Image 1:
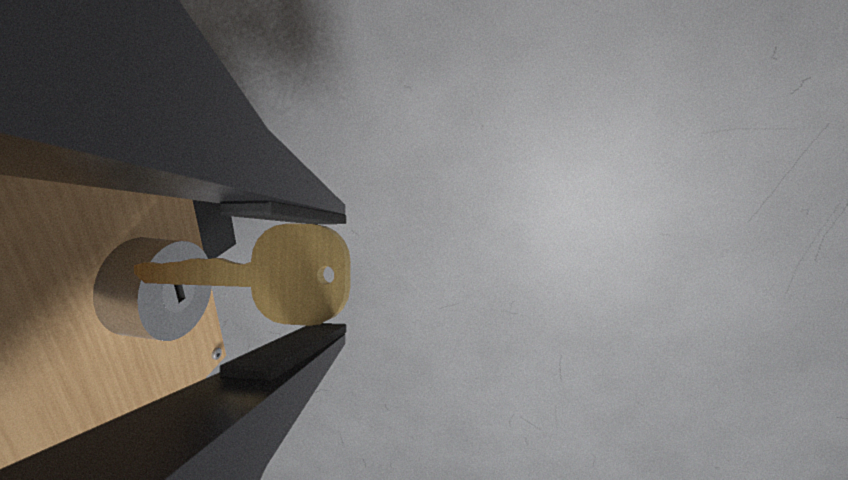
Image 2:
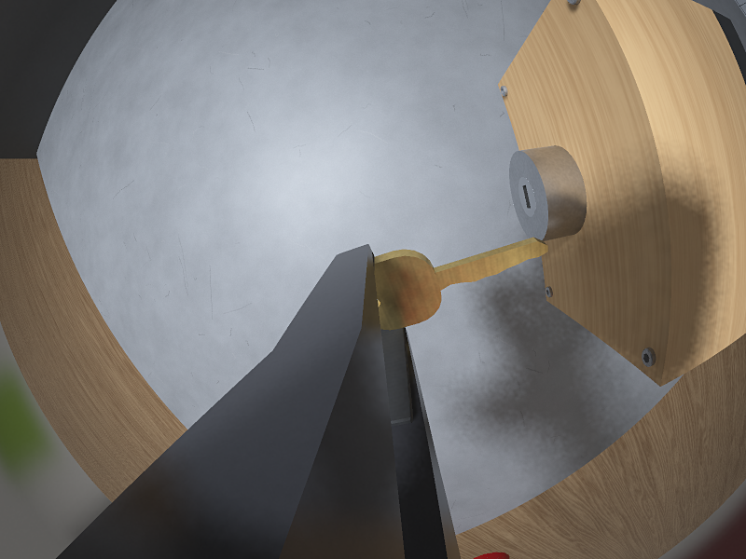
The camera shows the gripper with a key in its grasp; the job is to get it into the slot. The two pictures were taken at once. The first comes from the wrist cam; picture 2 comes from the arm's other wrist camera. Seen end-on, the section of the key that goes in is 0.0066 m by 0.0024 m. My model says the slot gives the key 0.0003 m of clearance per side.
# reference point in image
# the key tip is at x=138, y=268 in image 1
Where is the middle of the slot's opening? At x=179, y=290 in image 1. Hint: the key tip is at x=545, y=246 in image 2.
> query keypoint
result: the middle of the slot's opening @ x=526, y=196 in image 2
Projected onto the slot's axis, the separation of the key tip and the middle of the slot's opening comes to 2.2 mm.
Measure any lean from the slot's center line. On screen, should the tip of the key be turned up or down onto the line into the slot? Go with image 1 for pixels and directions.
up
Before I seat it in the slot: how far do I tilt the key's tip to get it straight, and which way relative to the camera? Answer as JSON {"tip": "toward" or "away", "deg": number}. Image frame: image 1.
{"tip": "toward", "deg": 2.3}
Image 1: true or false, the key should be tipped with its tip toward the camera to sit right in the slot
true
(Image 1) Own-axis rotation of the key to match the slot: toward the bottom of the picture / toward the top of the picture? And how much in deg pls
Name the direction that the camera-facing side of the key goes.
23.4 degrees down
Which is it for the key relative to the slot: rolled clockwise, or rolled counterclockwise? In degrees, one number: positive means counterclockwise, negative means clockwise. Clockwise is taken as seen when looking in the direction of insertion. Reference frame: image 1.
-23.4
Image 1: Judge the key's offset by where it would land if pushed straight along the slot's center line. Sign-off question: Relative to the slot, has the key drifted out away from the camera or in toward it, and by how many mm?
In toward the camera, 18 mm
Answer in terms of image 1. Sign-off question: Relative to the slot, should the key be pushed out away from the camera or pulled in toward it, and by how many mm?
Out away from the camera, 18 mm
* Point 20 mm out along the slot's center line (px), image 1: x=242, y=297
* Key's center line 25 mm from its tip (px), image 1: x=229, y=271
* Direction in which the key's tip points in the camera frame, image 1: [-0.98, -0.01, 0.17]
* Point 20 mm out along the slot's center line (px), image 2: x=466, y=209
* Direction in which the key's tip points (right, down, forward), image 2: [0.94, -0.29, -0.19]
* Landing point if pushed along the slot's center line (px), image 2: x=552, y=244
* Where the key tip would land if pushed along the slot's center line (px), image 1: x=130, y=268
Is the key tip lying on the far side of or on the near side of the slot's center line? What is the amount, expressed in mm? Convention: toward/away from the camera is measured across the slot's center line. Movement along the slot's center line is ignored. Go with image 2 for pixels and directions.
11 mm to the near side
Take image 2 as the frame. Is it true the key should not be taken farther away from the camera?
No
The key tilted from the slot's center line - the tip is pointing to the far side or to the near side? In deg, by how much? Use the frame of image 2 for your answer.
0.7 degrees to the near side
